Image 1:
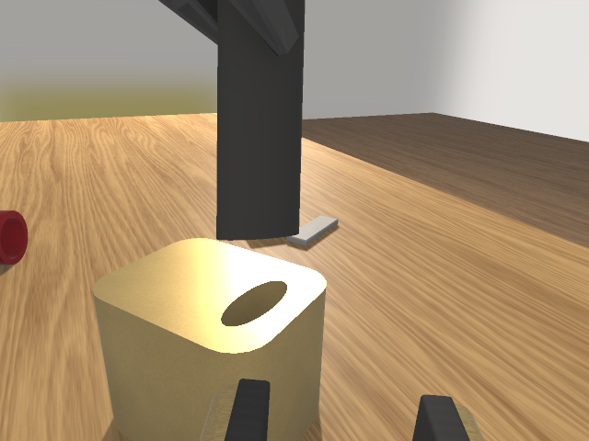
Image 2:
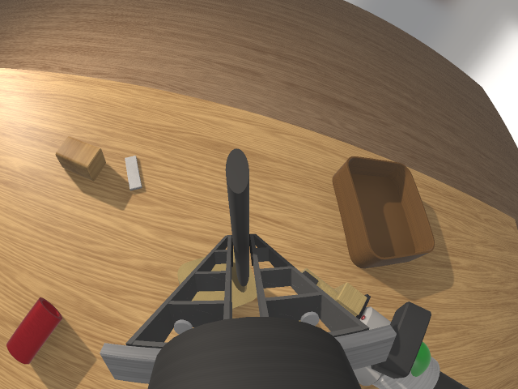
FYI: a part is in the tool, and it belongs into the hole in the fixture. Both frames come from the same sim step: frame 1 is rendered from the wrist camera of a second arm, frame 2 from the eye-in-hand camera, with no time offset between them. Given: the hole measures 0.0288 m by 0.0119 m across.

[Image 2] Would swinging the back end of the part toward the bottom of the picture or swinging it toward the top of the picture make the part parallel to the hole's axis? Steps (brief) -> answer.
Tip at (242, 270)
50 mm back along its center line: (241, 242)
If it were straight, that would be at (258, 254)
The difference has a component of 11.7 px toward the top of the picture
At about 1.49 px/mm, that's 11.7 / 1.49 = 7.9 mm
Its back end leans asin(7.9 / 50) = 9° that way, so its tip points toward the bottom of the picture
Final answer: down
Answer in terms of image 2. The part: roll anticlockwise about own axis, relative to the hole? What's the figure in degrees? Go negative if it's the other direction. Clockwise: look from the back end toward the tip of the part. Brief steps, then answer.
Across its tip, its midline runs from (236, 271) to (249, 270)
Matched to the hole, that would run from (237, 273) to (248, 268)
So it's rolled about 20° clockwise
Final answer: -20
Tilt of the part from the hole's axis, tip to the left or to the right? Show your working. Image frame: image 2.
Tip at (242, 270)
50 mm back along its center line: (241, 242)
If it were straight, that would be at (258, 254)
The difference has a component of 17.0 px to the left
At about 1.54 px/mm, that's 17.0 / 1.54 = 11.0 mm
Its back end leans asin(11.0 / 50) = 13° that way, so its tip points to the right
Final answer: right
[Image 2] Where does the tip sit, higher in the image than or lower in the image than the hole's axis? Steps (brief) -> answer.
Tip at (242, 270), hole at (238, 277)
Gap along the axis ≈ 20.8 mm
Pushed straight in, it lands at (238, 275)
Its miss has a component of 1.5 px toward the top of the picture
Scale that way ≈ 1.1 px/mm
Offset = 1.5 / 1.1 = 1.4 mm
Final answer: higher
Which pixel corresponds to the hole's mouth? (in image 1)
(256, 301)
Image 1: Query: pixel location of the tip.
(260, 236)
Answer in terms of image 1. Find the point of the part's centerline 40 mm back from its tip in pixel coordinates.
(262, 89)
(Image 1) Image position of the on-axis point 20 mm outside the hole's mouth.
(255, 239)
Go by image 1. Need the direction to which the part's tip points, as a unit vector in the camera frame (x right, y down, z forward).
[-0.02, 0.99, 0.10]
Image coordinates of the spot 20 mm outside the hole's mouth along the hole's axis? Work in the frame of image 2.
(242, 272)
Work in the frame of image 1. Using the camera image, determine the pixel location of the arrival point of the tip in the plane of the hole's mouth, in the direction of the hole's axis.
(260, 300)
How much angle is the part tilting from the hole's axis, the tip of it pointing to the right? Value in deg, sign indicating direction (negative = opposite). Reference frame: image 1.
-1
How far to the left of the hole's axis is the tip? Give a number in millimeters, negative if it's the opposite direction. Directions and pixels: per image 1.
-1.2
